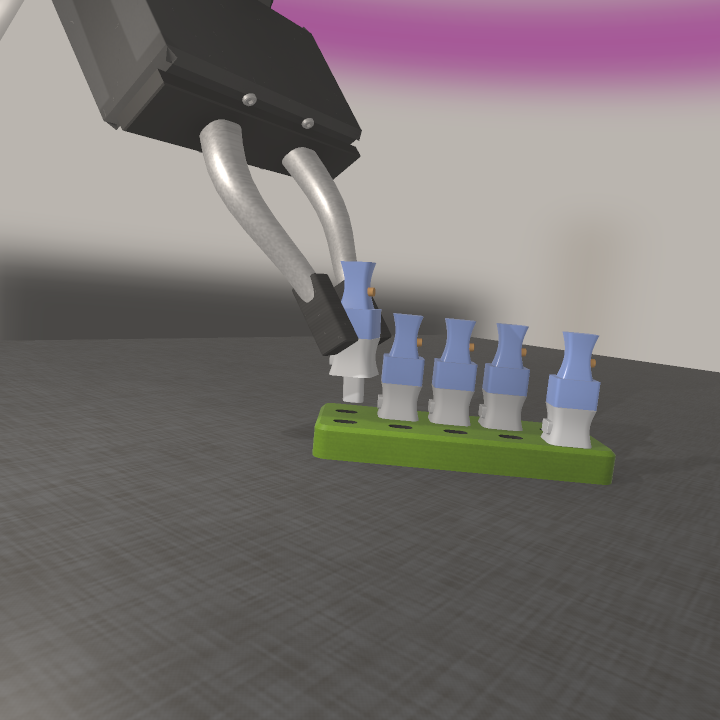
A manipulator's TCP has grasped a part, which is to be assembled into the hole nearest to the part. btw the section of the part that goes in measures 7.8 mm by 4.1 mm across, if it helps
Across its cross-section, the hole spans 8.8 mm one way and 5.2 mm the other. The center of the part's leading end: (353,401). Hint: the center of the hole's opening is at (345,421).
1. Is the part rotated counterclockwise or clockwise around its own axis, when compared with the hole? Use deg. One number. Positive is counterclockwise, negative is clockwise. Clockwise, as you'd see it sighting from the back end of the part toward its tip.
-20
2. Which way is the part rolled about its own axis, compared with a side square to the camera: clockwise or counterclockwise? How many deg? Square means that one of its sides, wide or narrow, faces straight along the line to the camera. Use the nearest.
clockwise, 20 deg
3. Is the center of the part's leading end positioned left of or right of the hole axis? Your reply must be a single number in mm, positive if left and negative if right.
-2.1
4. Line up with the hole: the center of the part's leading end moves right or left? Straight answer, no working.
left
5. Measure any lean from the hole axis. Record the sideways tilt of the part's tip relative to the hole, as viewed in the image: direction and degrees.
Right, 3°
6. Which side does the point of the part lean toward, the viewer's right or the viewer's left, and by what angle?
The viewer's right, 3°
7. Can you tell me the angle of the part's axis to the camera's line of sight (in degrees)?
79 deg
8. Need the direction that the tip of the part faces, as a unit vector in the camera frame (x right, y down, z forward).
[-0.04, 0.99, 0.12]
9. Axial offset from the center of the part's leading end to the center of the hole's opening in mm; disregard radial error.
7.7 mm
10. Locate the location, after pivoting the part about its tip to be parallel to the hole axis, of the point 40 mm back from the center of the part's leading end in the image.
(363,290)
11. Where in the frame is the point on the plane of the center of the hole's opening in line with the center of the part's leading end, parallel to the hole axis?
(351,422)
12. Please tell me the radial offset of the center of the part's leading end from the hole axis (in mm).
2.1 mm
